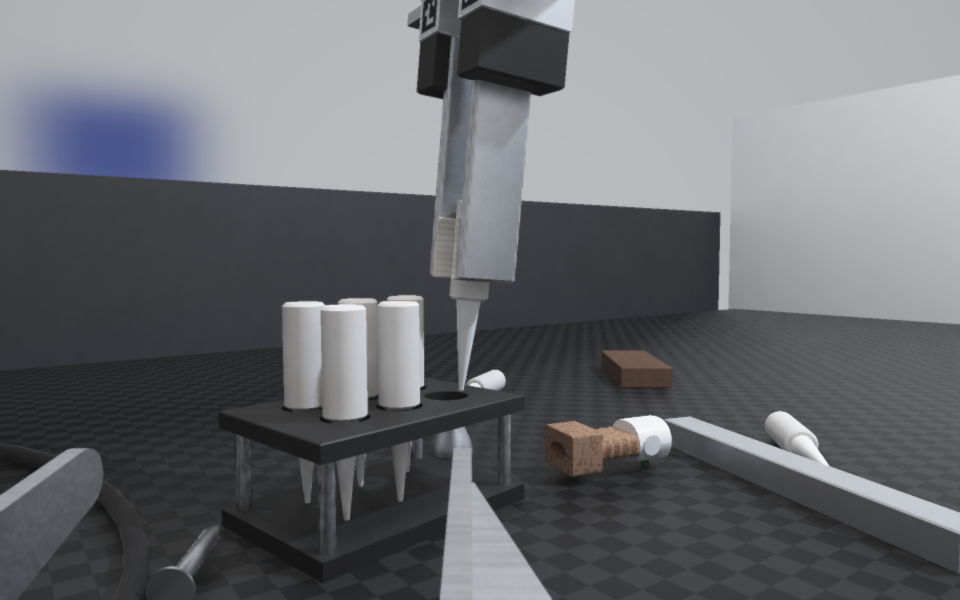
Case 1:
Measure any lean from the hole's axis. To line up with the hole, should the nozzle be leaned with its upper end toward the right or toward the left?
Its upper end should be leaned toward the left.
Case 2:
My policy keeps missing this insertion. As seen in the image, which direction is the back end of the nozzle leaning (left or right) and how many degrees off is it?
Right, 5 degrees
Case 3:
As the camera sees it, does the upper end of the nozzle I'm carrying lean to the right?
Yes
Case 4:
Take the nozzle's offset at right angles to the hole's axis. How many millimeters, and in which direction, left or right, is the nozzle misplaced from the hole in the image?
5.6 mm, right
